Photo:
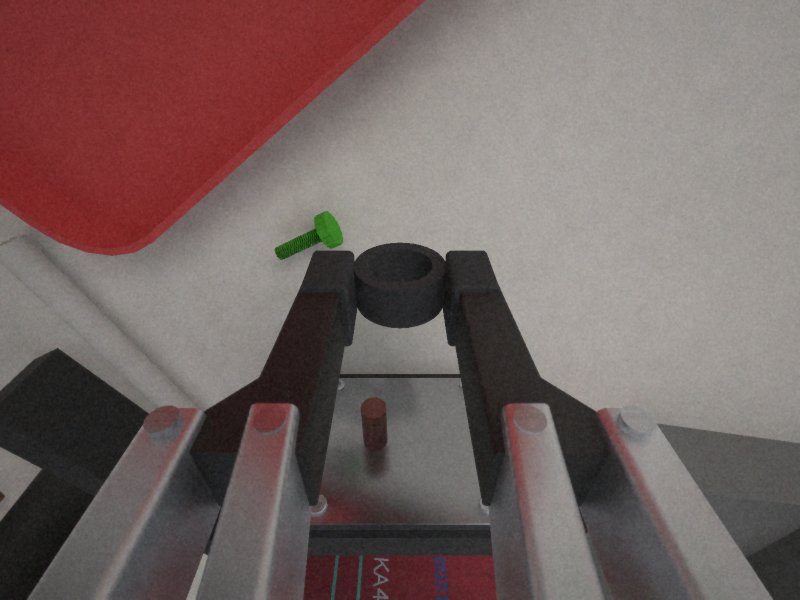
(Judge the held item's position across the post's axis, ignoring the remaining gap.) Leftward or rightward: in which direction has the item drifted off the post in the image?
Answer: Rightward
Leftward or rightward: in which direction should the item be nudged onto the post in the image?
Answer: Leftward
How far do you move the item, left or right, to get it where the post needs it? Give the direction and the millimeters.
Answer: 9.1 mm left
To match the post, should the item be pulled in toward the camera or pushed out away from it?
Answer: Pushed out
